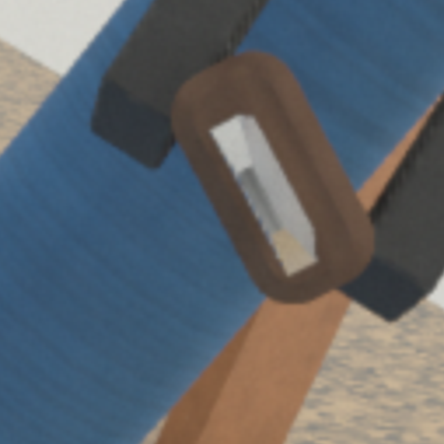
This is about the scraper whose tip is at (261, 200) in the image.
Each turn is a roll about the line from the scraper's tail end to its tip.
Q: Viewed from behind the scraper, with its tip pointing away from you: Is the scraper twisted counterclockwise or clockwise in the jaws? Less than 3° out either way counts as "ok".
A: Counterclockwise
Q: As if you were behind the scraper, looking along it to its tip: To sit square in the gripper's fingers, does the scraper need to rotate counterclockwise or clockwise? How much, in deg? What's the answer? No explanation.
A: Clockwise, 29°
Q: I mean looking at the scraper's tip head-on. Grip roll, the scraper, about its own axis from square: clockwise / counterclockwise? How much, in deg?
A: Clockwise, 29°
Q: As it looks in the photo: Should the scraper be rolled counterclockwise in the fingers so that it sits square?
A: Yes
